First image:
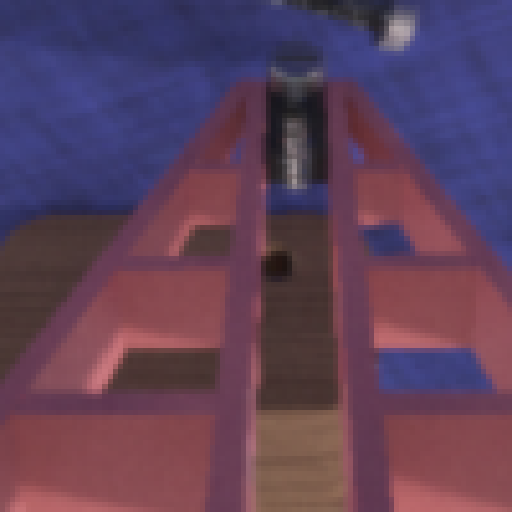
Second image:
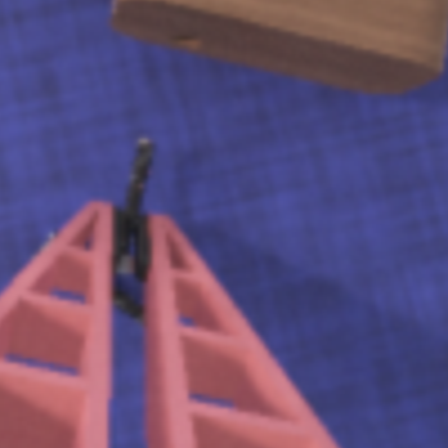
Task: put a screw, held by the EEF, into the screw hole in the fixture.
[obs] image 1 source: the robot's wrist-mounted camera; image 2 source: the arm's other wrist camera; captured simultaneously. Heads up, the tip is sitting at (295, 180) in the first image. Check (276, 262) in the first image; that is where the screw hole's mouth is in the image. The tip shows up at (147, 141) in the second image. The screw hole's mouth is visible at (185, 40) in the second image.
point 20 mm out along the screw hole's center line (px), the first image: (274, 187)
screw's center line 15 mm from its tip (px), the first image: (295, 113)
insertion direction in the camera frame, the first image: [0.03, 0.67, 0.74]
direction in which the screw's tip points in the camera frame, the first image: [0.02, 0.67, 0.74]
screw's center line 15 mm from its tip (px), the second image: (130, 215)
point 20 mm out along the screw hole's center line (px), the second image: (164, 137)
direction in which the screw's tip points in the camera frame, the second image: [0.22, -0.96, 0.16]
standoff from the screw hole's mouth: 21.4 mm
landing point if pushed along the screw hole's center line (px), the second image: (169, 37)
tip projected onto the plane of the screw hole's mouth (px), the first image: (296, 261)
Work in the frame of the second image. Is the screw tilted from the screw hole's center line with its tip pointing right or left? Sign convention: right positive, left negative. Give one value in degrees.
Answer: 1
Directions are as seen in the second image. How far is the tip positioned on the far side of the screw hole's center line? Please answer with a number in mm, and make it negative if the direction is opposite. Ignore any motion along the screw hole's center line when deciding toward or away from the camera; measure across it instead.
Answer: -0.2
